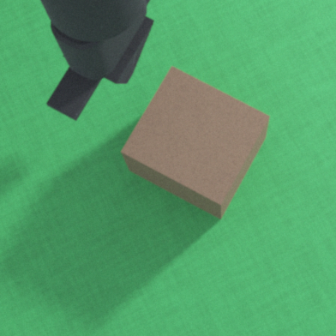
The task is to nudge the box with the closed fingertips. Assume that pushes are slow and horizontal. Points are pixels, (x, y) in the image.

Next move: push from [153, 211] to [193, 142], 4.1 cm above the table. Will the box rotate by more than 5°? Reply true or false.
false

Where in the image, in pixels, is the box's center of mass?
[196, 144]

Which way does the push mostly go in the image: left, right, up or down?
up
